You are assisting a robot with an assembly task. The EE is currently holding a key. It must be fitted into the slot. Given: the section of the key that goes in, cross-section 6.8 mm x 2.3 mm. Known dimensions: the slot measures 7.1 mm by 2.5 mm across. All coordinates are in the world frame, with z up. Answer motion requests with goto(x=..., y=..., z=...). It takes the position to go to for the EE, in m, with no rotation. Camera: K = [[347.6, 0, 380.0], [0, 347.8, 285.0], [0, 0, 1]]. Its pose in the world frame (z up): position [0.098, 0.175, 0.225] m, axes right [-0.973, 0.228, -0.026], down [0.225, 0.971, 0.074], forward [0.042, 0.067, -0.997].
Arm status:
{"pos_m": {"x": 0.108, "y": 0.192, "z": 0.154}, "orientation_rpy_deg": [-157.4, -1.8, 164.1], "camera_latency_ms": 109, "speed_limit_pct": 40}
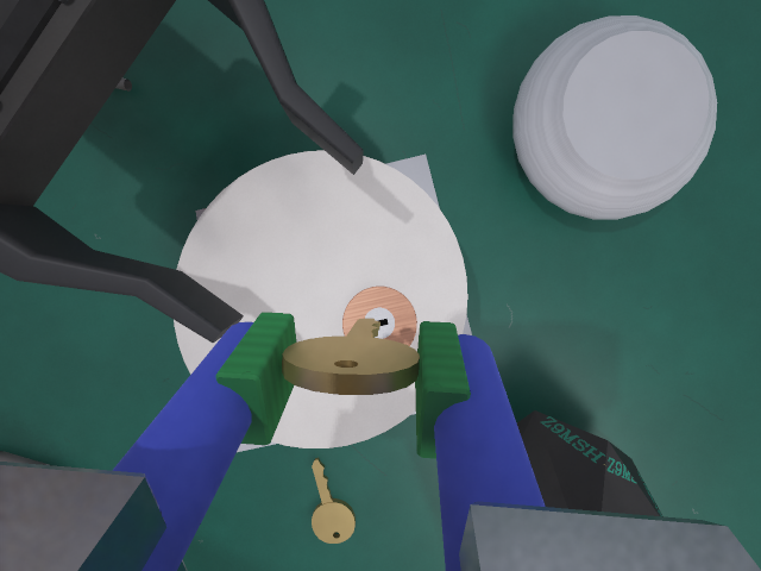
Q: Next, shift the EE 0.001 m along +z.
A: goto(x=0.108, y=0.192, z=0.155)
